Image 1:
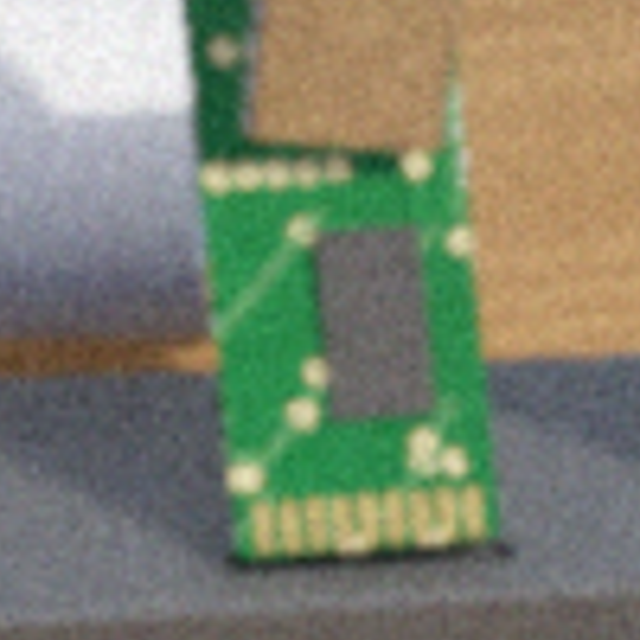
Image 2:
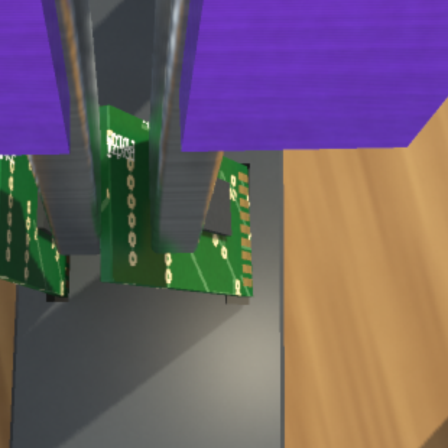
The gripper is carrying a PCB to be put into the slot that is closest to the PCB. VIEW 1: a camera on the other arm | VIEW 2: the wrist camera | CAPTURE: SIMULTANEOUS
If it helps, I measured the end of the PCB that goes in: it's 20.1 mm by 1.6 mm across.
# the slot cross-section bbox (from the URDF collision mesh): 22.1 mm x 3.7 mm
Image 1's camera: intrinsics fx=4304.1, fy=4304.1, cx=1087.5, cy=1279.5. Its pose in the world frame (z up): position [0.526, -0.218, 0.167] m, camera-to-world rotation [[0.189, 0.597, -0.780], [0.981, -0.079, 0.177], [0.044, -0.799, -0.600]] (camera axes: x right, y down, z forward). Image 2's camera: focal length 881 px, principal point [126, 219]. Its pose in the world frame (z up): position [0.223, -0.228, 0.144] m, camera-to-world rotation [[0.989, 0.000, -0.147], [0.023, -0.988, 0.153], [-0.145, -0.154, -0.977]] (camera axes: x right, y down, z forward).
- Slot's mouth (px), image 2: [237, 233]
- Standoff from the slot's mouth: 1.3 mm
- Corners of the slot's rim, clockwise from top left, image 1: [224, 551], [510, 537], [514, 559], [226, 573]
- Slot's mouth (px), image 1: [370, 555]

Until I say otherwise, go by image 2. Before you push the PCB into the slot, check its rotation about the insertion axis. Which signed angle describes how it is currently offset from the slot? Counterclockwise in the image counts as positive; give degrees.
+3°

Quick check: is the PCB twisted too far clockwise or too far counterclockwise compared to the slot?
counterclockwise
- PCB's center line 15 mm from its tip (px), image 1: [350, 350]
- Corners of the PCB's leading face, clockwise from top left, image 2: [238, 168], [247, 166], [253, 296], [243, 297]
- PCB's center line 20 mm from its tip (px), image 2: [189, 215]
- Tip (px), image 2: [245, 231]
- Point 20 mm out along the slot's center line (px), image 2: [234, 212]

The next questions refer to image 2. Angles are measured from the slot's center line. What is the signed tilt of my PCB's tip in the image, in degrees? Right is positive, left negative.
21°

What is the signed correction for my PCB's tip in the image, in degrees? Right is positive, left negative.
-21°
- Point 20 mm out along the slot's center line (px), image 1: [355, 315]
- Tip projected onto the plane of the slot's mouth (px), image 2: [246, 232]
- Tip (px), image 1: [370, 547]
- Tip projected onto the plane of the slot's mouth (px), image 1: [371, 562]

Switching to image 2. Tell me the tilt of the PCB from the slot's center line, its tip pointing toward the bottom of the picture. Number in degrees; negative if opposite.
-1
